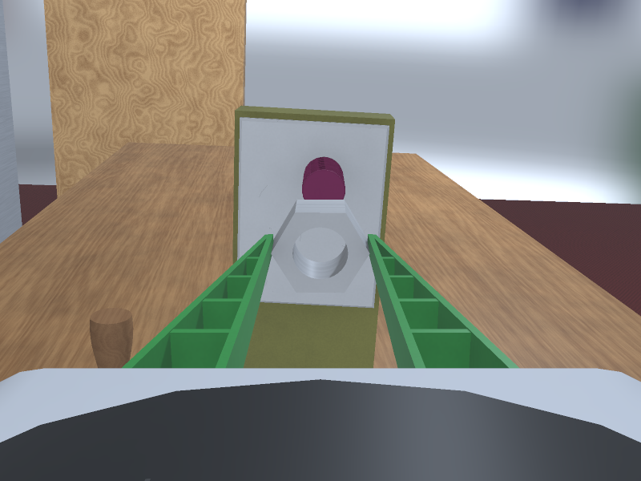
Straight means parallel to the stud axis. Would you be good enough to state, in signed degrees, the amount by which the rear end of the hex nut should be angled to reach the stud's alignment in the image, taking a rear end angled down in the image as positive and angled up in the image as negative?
-3°
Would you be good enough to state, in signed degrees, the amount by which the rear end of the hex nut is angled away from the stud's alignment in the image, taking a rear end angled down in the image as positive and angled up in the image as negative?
+3°
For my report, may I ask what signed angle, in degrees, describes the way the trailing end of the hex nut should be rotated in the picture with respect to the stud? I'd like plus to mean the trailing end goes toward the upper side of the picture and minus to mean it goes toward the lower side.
+3°
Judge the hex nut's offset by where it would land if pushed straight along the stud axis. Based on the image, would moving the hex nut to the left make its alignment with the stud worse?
Yes
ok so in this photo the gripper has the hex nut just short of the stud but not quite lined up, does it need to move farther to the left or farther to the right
farther to the right
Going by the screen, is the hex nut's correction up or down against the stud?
The correction is up on the screen.
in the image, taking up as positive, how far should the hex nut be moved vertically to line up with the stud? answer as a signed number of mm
+8.8 mm
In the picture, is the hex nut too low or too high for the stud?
It's too low in the picture.
